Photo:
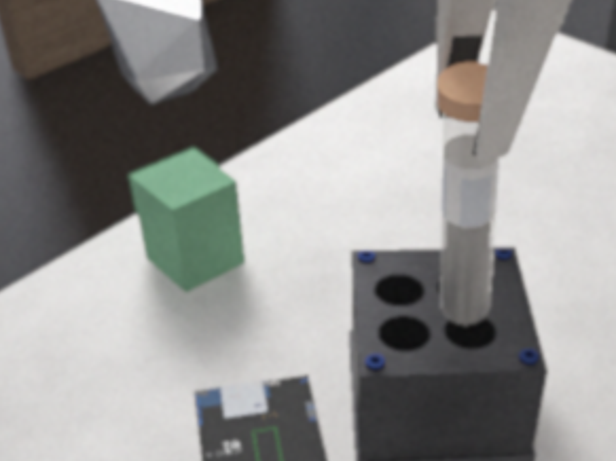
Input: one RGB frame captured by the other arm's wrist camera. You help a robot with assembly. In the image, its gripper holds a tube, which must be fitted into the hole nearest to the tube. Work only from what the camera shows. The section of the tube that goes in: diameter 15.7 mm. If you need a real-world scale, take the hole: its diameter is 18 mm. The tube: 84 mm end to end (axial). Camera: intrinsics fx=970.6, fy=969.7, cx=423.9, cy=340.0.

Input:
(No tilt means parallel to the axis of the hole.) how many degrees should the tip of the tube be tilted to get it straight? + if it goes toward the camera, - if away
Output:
+5°
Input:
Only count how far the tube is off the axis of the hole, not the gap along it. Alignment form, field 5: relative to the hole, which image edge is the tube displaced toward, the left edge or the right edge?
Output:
Left edge
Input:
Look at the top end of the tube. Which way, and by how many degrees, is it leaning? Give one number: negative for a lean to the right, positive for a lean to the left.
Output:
+2°
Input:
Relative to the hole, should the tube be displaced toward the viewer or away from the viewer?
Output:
Away from the viewer
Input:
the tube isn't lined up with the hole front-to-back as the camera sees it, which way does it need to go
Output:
back, away from the camera
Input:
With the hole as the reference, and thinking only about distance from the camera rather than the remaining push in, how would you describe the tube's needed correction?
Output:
Further from the camera
